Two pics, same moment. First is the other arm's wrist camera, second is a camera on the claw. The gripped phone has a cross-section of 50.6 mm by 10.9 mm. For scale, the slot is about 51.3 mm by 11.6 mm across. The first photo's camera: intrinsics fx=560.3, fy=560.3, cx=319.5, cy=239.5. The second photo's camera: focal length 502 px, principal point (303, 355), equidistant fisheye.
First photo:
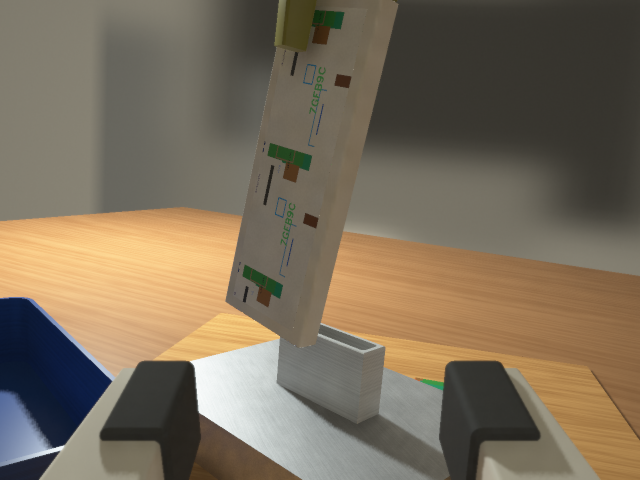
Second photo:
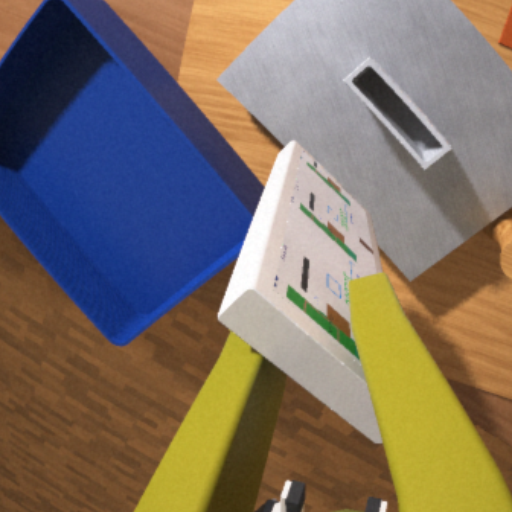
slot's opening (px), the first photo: (331, 333)
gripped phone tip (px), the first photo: (268, 321)
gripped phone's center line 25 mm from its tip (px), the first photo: (280, 268)
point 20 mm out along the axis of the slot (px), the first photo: (334, 294)
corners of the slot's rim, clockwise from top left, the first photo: (287, 321), (303, 318), (378, 345), (363, 350)
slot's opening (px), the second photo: (398, 113)
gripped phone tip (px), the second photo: (325, 185)
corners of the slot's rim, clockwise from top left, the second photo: (350, 81), (369, 64), (444, 148), (425, 163)
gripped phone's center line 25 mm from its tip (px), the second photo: (325, 203)
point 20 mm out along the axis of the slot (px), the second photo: (397, 117)
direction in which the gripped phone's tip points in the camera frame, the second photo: [0.04, -0.59, 0.81]
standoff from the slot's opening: 0.0143 m
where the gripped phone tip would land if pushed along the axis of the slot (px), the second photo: (330, 178)
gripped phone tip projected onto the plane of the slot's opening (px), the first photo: (265, 352)

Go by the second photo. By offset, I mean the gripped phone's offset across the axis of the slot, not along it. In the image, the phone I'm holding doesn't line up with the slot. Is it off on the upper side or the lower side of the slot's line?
lower

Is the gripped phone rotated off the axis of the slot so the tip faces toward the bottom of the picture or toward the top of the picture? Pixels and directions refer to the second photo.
up

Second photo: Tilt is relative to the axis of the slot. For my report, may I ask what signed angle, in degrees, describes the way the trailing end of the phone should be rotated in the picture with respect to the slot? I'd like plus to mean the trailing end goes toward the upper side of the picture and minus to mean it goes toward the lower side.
+4°

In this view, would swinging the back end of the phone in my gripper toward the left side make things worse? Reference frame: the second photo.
No

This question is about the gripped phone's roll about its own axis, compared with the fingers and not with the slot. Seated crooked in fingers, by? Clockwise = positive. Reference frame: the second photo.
-28°

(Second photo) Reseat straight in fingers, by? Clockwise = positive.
+28°

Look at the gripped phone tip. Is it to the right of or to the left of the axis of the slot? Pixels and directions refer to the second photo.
left

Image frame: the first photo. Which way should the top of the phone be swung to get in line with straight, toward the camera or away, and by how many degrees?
Away from the camera, 3°

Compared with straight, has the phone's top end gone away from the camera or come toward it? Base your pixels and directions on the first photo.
Toward

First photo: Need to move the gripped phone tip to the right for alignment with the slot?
yes

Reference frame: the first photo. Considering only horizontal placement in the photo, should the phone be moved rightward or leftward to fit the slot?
It should be moved rightward.
